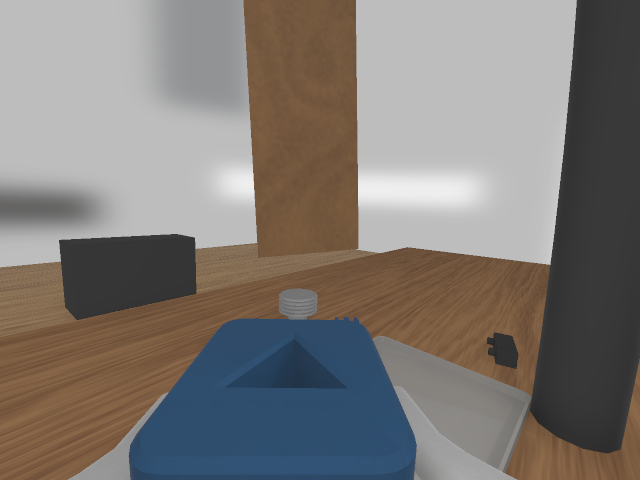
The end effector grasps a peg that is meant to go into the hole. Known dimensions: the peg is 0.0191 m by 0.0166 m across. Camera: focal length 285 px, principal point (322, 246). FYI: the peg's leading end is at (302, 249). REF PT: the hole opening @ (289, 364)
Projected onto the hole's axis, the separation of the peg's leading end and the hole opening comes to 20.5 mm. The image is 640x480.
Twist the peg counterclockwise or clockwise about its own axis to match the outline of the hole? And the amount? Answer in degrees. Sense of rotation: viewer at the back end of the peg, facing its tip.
clockwise, 21°

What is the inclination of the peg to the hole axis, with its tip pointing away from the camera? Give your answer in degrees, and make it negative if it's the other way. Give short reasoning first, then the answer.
Tip at (302, 249)
30 mm back along its center line: (296, 87)
If it were straight, that would be at (305, 86)
The difference has a component of 1.2 px farther from the camera
At about 2.23 px/mm, that's 1.2 / 2.23 = 0.5 mm
Its back end leans asin(0.5 / 30) = 1° that way, so its tip points closer to the camera
Answer: -1

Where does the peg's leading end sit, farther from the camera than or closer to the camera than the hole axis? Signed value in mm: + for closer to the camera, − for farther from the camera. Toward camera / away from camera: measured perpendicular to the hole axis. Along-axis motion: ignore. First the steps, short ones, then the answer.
Tip at (302, 249), hole at (289, 364)
Gap along the axis ≈ 20.5 mm
Pushed straight in, it lands at (300, 347)
Its miss has a component of 16.7 px farther from the camera
Scale that way ≈ 2.65 px/mm
Offset = 16.7 / 2.65 = 6.3 mm
Answer: -6.3

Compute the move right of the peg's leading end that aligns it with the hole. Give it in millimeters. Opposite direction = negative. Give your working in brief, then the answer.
Tip at (302, 249), hole at (289, 364)
Gap along the axis ≈ 20.5 mm
Pushed straight in, it lands at (300, 347)
Its miss has a component of 10.4 px right
Scale that way ≈ 5.13 px/mm
Offset = 10.4 / 5.13 = 2.0 mm
Answer: -2.0

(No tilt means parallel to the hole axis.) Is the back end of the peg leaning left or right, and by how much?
Left, 3°

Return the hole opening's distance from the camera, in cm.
5.7 cm

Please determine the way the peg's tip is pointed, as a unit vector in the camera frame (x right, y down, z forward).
[0.03, 0.99, 0.13]

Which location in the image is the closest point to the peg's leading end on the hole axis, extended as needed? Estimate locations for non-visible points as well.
(291, 254)

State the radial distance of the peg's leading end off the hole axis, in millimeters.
6.6 mm
